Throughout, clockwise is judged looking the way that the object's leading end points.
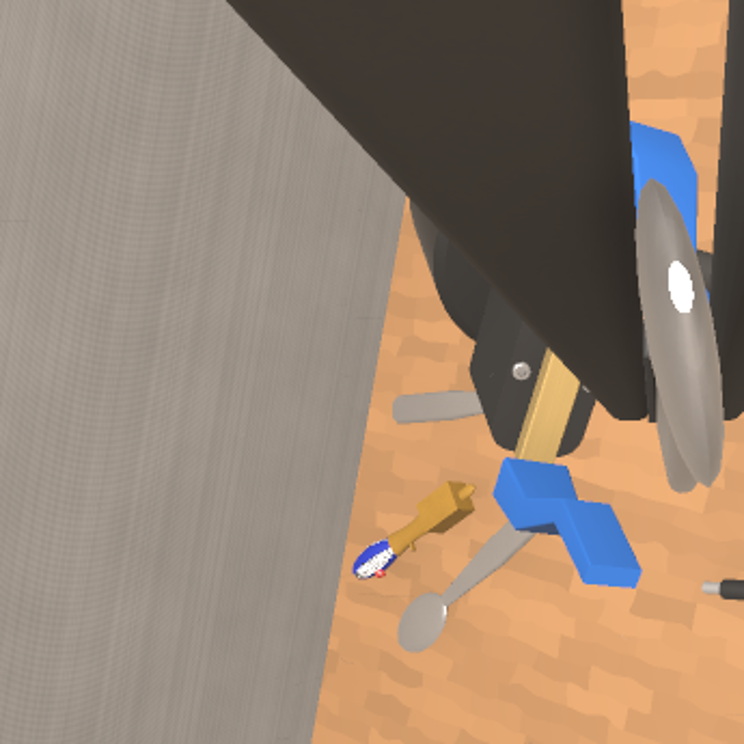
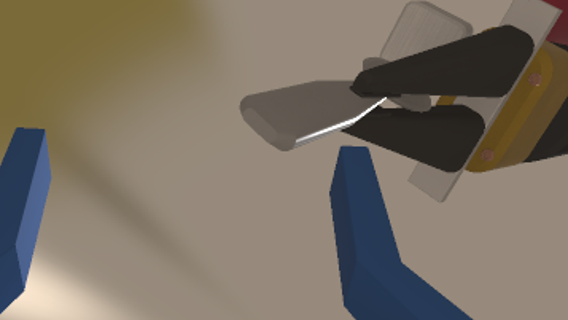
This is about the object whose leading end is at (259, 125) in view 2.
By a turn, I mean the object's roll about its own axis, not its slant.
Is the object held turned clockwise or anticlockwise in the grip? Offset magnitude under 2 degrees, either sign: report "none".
anticlockwise
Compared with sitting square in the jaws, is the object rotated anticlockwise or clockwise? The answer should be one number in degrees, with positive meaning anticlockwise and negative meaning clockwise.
12
